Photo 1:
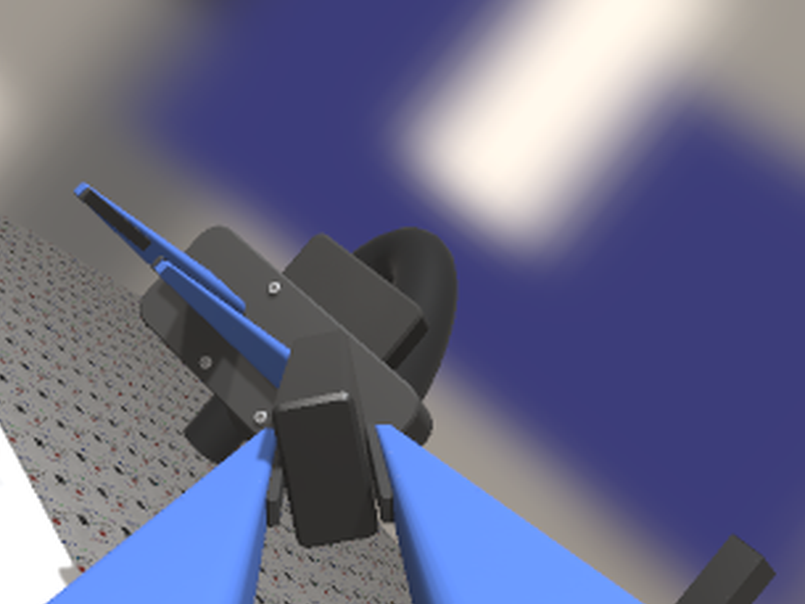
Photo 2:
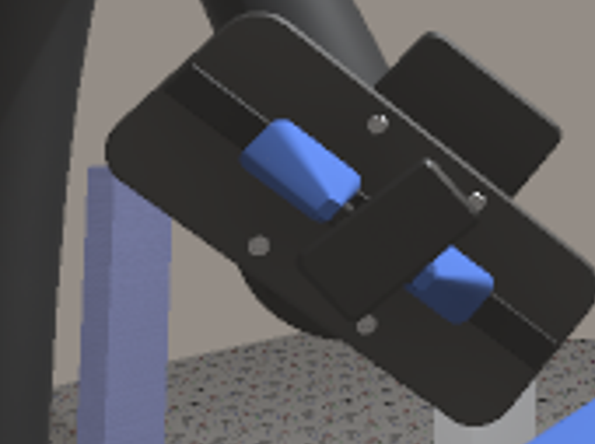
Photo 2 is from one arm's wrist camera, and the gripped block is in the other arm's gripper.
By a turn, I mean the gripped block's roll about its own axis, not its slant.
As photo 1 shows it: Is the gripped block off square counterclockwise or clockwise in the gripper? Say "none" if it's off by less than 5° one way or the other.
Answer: Counterclockwise
